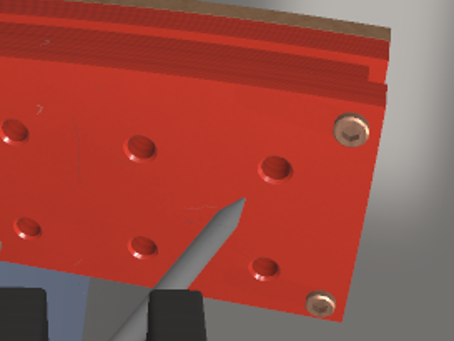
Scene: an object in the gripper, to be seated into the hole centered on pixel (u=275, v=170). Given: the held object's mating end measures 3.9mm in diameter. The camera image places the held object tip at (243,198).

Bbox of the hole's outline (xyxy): [260, 158, 289, 181]
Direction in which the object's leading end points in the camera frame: [0.56, -0.64, 0.52]
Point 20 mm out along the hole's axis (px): (258,239)
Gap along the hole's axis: 24 mm
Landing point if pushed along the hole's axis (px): (266,115)
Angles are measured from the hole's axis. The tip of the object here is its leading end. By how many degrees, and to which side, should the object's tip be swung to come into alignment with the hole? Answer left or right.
17 degrees, left
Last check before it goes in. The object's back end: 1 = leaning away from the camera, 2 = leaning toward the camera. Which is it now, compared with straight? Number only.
1
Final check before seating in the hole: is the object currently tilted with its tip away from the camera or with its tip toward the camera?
It is tilted with its tip 3° toward the camera.
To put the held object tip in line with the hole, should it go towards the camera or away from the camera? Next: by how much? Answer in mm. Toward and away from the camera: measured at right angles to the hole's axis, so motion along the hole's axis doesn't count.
Away, 12 mm
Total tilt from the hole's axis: 18 deg
